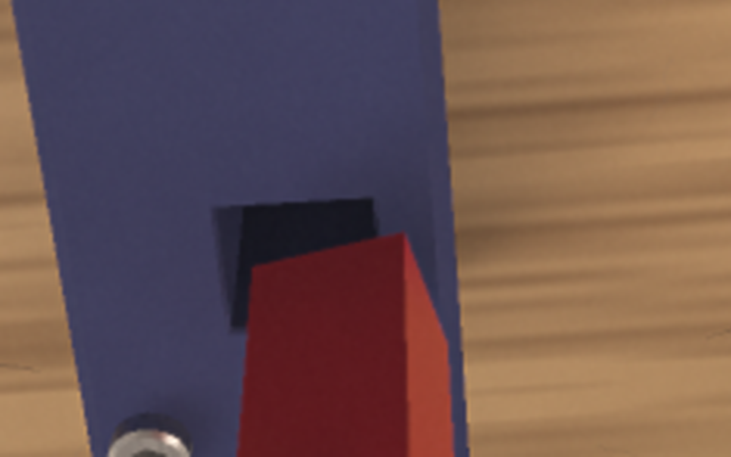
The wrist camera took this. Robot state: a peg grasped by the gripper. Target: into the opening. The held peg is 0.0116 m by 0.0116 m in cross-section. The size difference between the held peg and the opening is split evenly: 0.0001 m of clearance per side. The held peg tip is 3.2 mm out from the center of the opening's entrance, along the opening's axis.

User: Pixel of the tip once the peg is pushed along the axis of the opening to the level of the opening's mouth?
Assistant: [351, 272]

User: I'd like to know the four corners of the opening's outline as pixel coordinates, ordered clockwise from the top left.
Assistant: [214, 210], [372, 200], [383, 322], [230, 331]

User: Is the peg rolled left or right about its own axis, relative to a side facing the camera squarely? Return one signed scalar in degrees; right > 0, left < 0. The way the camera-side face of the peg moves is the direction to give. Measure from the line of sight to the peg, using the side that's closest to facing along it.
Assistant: -18

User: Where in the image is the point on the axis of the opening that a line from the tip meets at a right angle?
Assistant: [298, 300]

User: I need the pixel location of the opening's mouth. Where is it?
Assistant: [300, 267]

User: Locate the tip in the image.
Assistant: [351, 306]

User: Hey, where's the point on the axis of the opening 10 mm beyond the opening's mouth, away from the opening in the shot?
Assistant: [294, 377]

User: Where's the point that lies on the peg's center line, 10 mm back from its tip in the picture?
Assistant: [349, 425]

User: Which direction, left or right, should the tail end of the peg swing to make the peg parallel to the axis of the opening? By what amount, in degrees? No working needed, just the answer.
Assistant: 0°

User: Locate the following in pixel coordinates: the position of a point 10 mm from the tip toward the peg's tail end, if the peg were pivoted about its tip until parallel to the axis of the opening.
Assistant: [349, 422]

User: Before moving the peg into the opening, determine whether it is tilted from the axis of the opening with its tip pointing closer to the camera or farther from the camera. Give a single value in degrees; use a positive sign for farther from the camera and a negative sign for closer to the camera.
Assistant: -2

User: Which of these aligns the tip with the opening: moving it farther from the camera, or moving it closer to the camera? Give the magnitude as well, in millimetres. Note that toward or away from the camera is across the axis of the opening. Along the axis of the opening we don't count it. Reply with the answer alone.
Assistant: 0 mm

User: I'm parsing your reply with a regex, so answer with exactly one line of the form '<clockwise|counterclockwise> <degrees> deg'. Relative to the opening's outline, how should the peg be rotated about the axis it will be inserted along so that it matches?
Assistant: clockwise 13 deg

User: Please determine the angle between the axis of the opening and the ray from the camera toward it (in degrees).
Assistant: 45

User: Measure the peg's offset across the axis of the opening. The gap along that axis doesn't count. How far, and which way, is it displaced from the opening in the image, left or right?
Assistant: 4 mm right

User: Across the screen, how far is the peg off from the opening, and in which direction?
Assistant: 4 mm to the right

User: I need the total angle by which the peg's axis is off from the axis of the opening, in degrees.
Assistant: 2
